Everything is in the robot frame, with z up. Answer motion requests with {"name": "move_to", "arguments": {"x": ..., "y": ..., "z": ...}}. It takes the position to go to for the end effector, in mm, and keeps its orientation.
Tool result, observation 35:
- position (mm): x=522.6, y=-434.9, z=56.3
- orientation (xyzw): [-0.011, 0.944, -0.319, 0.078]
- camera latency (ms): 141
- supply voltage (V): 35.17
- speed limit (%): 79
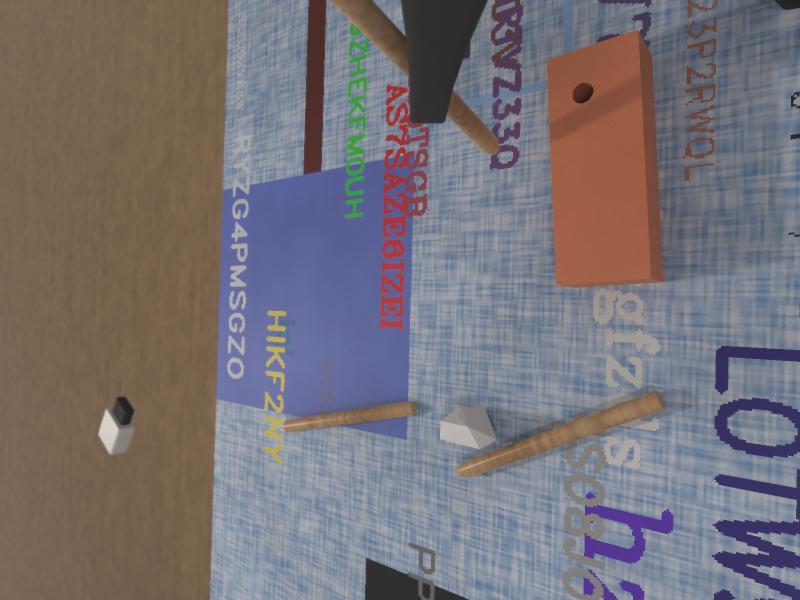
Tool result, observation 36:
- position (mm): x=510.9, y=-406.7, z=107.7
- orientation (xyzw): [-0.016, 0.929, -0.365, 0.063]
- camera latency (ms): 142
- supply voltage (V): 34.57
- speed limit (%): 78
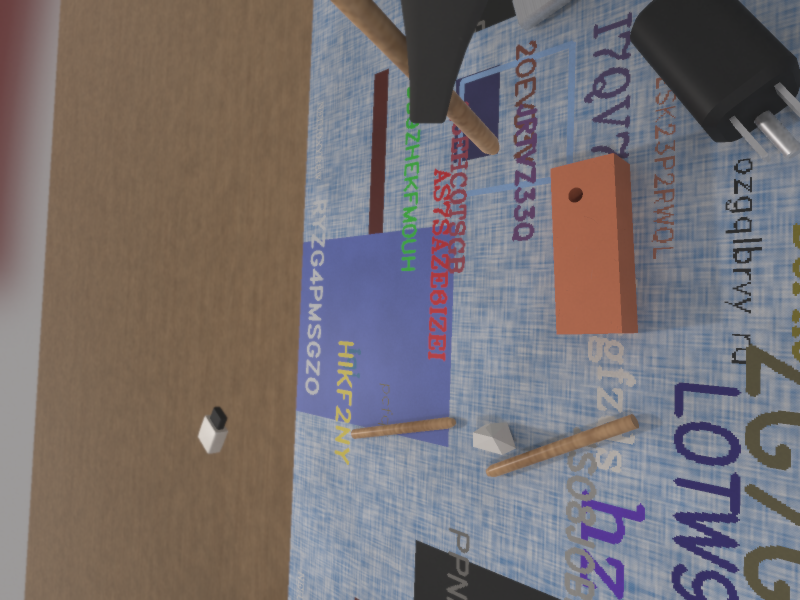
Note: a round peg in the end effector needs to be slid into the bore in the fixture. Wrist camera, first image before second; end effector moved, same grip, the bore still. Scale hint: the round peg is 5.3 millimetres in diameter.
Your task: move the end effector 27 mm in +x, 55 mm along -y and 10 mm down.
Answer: {"name": "move_to", "arguments": {"x": 537.9, "y": -461.7, "z": 97.7}}
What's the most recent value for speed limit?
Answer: 78%
